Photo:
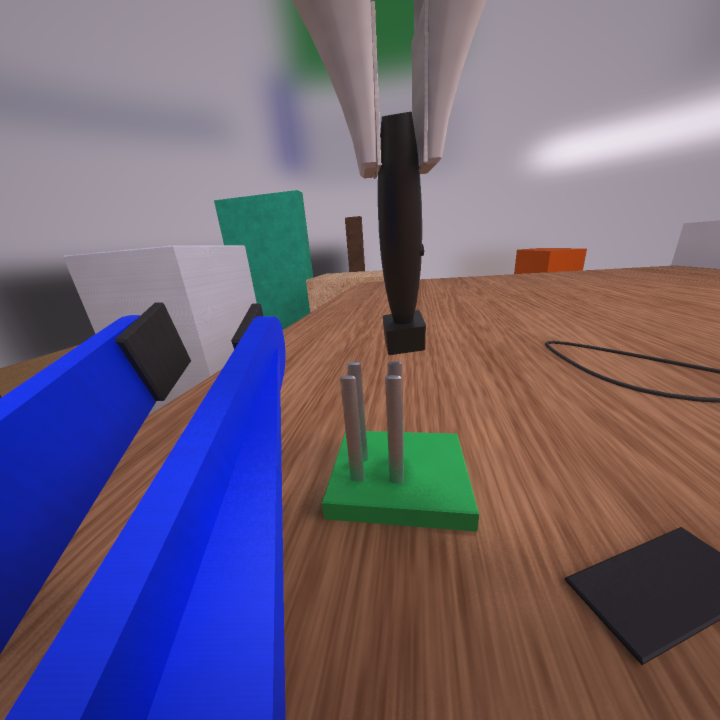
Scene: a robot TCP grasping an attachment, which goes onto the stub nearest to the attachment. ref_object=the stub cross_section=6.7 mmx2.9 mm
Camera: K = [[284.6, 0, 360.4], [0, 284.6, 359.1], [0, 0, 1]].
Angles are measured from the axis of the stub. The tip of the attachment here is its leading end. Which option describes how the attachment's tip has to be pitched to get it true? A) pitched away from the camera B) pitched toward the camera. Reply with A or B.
B
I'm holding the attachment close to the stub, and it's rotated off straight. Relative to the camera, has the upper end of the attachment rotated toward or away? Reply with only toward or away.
toward
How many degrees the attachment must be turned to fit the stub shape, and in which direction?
11° clockwise
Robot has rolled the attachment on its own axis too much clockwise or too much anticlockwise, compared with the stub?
anticlockwise
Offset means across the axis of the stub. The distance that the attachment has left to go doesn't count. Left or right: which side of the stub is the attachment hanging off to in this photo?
right
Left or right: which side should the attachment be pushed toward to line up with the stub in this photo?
left
